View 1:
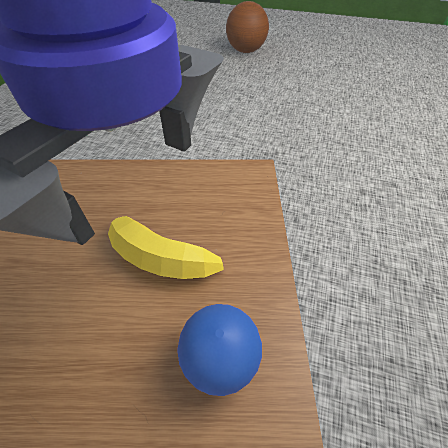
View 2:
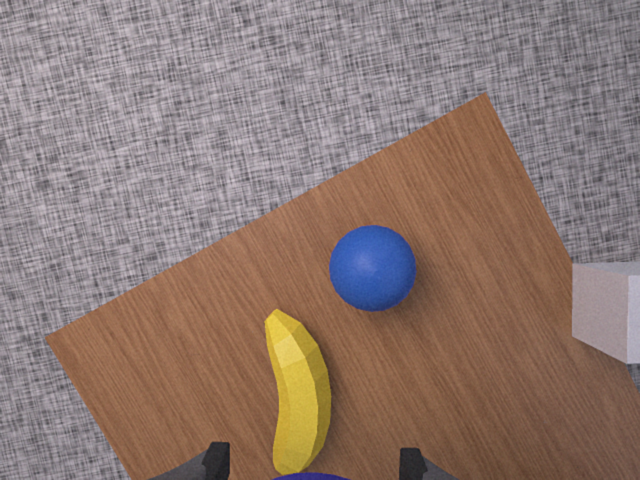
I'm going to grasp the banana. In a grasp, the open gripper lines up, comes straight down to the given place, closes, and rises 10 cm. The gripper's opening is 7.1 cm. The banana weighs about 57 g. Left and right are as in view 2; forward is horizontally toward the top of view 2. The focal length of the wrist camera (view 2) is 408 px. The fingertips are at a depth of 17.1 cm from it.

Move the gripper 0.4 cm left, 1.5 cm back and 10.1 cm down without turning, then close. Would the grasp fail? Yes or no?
No

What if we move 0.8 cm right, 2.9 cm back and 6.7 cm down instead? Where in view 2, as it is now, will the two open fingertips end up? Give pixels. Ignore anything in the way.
(270, 437) and (390, 440)

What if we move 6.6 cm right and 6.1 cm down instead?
(369, 394) and (494, 397)

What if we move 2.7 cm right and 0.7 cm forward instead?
(293, 442) and (463, 447)
